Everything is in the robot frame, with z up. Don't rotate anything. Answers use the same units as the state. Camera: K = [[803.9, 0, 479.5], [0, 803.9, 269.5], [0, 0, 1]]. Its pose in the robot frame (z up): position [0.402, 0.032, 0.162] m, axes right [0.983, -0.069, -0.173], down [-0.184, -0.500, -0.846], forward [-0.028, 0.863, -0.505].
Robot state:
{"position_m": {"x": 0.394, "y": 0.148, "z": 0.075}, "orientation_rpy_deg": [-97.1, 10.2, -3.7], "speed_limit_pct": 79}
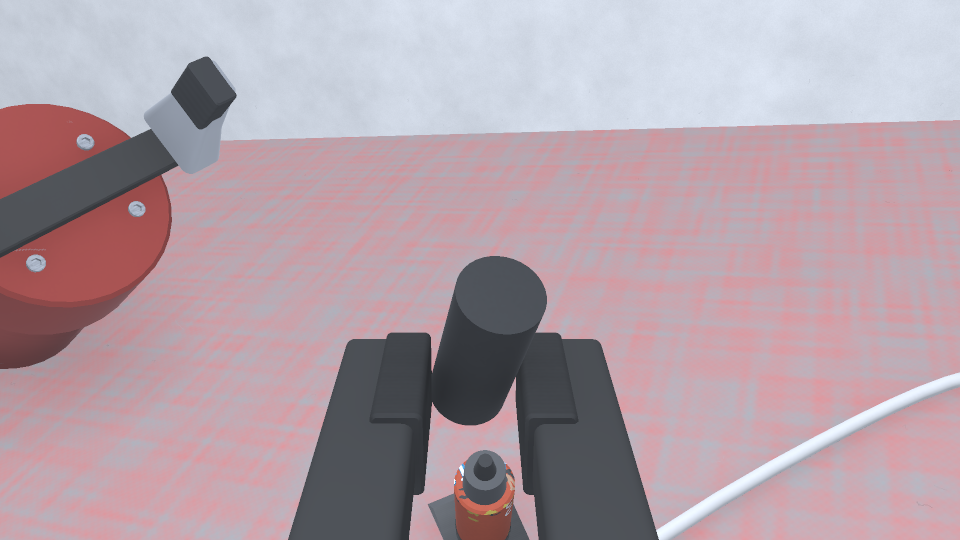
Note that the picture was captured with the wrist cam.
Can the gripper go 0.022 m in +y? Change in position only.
{"x": 0.000, "y": 0.022, "z": 0.000}
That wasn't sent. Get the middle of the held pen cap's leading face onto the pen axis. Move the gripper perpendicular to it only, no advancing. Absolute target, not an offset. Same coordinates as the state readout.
{"x": 0.397, "y": 0.144, "z": 0.072}
